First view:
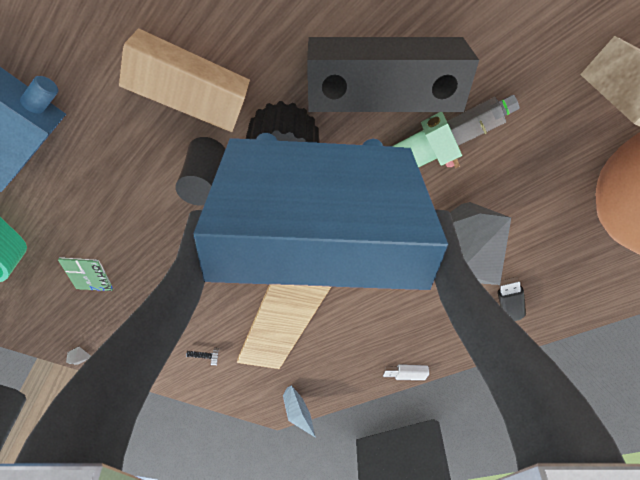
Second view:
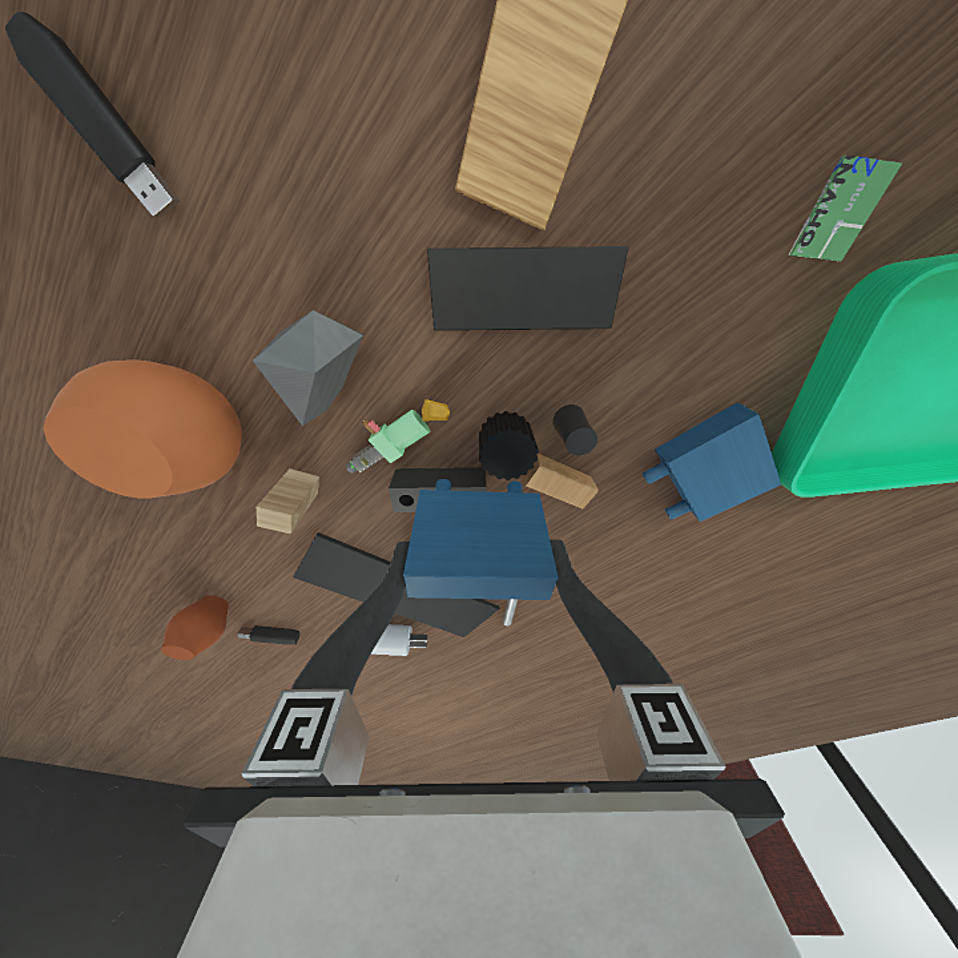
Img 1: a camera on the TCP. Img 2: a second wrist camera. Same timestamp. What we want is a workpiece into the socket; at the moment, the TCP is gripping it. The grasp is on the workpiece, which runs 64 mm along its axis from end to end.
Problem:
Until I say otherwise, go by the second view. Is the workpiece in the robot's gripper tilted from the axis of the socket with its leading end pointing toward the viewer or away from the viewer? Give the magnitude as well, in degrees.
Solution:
toward, 6 degrees
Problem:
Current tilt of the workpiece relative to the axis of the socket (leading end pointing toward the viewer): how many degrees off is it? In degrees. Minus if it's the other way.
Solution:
6
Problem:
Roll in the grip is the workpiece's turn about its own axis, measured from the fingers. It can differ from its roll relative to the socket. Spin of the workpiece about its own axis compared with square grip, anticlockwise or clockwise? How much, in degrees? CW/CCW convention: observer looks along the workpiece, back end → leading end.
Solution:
clockwise, 3 degrees
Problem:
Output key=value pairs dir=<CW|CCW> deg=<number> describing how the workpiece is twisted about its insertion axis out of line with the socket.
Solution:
dir=CW deg=3
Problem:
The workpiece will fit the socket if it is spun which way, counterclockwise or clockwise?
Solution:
counterclockwise
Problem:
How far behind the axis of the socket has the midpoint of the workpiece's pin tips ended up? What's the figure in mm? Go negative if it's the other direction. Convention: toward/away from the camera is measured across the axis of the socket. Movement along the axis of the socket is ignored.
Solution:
-21
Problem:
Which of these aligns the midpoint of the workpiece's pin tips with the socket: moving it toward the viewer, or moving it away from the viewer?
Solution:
away
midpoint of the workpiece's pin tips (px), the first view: (319, 145)
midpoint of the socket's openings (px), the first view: (389, 87)
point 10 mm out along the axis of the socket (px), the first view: (393, 100)
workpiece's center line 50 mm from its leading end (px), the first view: (320, 229)
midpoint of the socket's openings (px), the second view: (438, 500)
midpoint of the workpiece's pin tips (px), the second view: (479, 484)
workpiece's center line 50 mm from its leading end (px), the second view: (480, 560)
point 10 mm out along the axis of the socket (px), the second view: (437, 510)
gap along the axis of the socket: 9 mm
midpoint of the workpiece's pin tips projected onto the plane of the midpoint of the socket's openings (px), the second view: (479, 475)
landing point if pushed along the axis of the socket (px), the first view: (319, 132)
